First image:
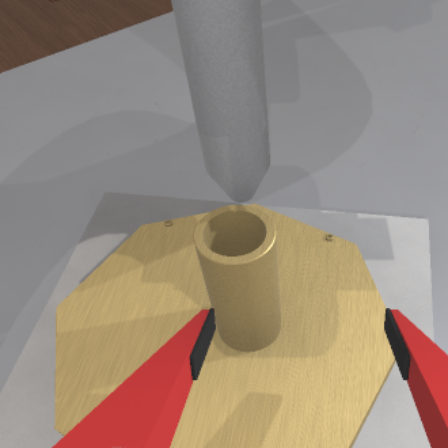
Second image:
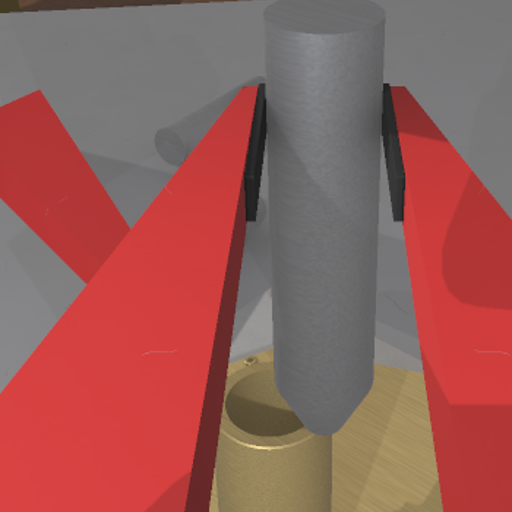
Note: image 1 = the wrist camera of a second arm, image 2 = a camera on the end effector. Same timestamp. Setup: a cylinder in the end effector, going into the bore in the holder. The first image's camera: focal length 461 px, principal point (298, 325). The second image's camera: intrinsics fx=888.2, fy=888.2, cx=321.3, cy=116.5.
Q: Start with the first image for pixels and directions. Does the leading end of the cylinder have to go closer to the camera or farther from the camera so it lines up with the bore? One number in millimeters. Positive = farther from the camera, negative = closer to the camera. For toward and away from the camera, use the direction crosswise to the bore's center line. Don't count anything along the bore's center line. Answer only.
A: -16

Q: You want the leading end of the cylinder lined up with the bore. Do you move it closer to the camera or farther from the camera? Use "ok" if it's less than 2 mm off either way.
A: Closer

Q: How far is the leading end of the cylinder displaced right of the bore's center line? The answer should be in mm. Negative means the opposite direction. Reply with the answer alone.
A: 5

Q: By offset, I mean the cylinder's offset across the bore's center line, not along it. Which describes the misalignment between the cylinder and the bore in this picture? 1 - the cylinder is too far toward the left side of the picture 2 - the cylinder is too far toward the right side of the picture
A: 2

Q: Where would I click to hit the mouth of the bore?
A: (234, 232)

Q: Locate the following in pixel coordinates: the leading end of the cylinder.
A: (241, 193)

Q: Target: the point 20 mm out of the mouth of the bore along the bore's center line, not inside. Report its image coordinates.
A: (227, 188)

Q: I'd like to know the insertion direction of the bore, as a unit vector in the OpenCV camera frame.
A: [0.00, 0.55, 0.84]

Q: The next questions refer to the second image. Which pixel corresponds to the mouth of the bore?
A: (271, 401)

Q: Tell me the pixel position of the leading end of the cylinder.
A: (323, 420)

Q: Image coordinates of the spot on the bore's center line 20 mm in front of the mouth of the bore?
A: (269, 338)

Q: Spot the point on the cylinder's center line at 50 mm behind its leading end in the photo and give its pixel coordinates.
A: (324, 244)

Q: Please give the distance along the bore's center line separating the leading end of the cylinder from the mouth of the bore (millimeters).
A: 4 mm

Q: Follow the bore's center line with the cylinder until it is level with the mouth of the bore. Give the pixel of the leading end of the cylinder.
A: (323, 432)

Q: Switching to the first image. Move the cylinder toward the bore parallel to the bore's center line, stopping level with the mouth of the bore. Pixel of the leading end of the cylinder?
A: (242, 201)
